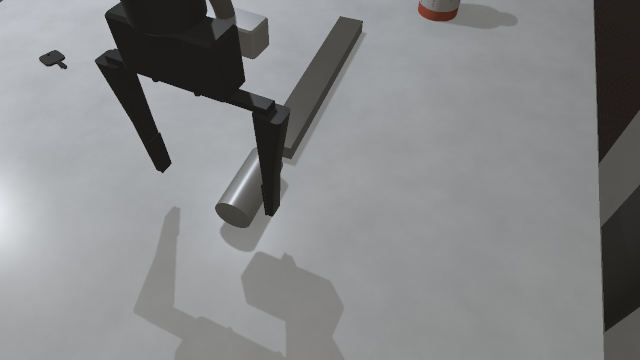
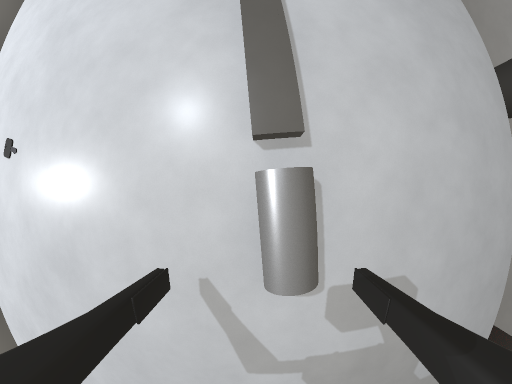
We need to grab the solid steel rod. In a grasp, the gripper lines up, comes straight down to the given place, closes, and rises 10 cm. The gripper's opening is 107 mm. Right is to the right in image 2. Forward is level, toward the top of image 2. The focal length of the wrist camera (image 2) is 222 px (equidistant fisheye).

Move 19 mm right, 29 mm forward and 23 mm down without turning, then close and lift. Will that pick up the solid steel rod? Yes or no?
Yes

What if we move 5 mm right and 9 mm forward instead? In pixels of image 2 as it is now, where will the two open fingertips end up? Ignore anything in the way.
[176, 265] and [362, 264]

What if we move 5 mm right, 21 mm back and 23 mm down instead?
[192, 293] and [344, 292]
